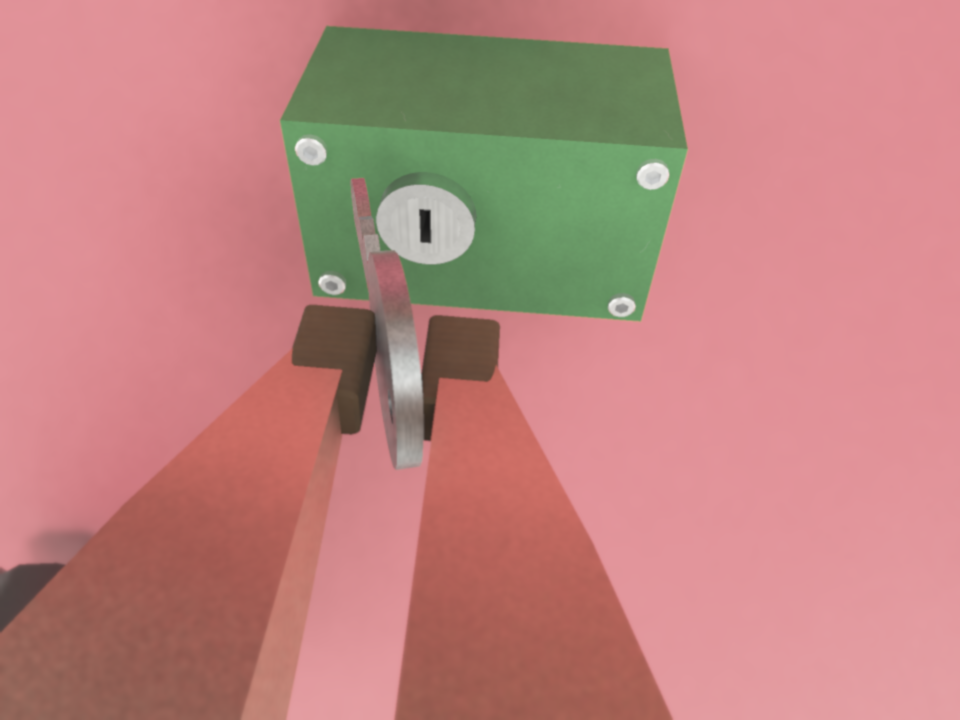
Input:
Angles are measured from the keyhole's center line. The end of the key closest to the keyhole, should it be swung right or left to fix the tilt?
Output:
It should be swung right.

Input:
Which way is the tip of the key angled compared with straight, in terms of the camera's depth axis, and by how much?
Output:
Away from the camera, 9°

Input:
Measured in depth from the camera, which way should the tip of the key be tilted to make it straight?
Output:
Toward the camera

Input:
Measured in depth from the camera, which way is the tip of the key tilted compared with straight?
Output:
Away from the camera

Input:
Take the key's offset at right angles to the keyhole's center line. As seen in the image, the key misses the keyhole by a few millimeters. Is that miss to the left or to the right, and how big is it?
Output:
To the left, 13.3 mm

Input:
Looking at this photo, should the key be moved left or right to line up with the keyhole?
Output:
It should be moved right.

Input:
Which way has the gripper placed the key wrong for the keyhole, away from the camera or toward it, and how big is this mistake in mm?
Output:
Toward the camera, 22.1 mm.

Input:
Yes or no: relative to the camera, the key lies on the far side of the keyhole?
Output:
No
